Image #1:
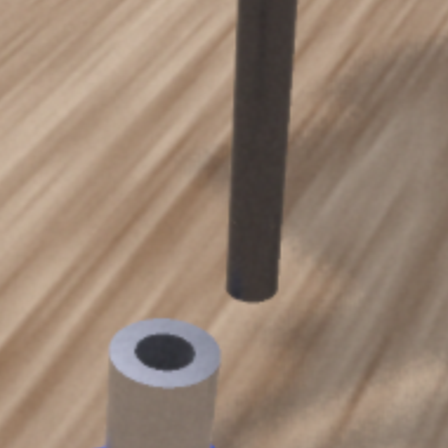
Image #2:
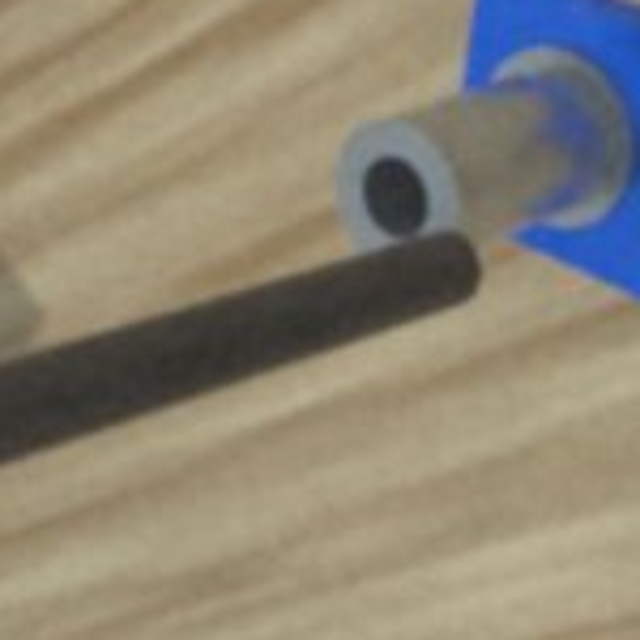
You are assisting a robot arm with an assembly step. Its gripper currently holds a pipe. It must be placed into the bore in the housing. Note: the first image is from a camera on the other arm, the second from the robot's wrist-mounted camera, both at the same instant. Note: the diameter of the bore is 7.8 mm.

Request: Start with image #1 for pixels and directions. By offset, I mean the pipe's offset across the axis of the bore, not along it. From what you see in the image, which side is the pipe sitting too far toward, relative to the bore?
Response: The right
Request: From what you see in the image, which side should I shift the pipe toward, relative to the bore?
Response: The left
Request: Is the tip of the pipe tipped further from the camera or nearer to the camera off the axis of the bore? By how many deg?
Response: Nearer, 1°
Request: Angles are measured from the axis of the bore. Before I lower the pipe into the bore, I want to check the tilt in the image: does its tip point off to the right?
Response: Yes
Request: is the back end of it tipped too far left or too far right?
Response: left
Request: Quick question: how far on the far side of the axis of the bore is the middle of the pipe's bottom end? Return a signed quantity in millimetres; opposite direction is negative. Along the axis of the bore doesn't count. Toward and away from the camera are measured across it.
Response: +6
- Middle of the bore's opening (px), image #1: (165, 352)
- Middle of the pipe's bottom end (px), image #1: (251, 287)
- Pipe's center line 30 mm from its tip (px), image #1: (263, 67)
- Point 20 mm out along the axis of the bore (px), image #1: (175, 218)
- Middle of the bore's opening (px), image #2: (395, 197)
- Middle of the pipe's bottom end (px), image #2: (450, 267)
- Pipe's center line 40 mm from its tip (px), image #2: (76, 389)
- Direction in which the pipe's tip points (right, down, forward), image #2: [0.63, -0.13, 0.77]
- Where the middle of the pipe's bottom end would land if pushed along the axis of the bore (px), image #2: (499, 246)
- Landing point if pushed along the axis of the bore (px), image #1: (246, 331)
